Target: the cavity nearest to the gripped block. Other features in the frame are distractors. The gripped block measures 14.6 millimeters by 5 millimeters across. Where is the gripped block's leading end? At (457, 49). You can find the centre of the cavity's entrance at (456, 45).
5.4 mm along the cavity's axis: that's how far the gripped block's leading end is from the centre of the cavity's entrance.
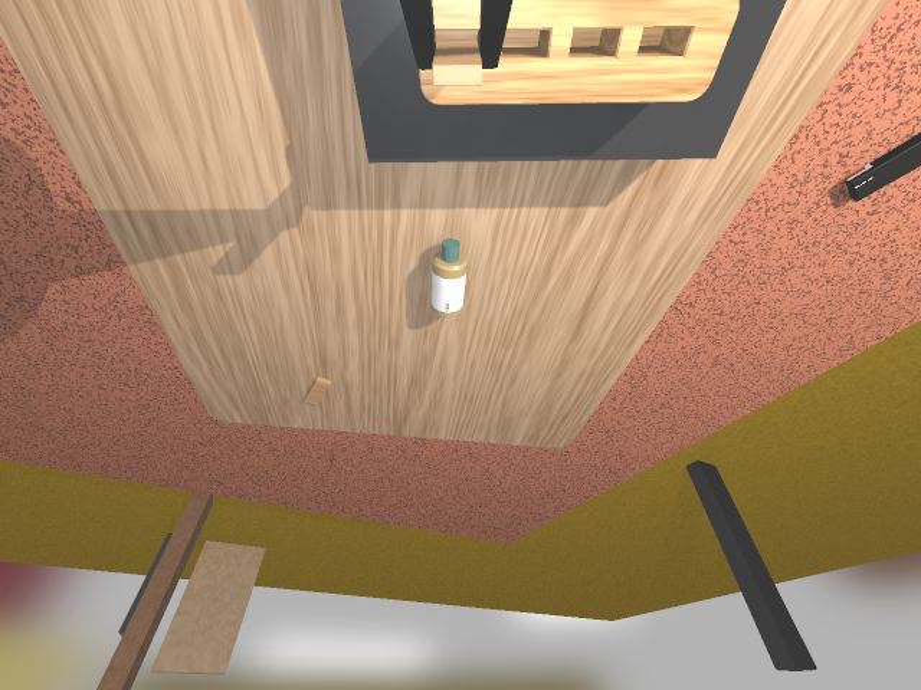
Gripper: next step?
It's lined up and straight, so guide it straight in.
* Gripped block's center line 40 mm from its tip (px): (457, 73)
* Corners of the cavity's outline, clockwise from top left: (431, 31), (480, 30), (479, 59), (433, 59)
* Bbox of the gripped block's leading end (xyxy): [437, 41, 477, 58]
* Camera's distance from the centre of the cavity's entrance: 18.5 cm
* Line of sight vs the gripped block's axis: 8°
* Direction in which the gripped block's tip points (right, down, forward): [0.00, -0.72, 0.70]
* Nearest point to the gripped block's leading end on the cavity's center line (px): (456, 48)
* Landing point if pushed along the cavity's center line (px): (457, 47)
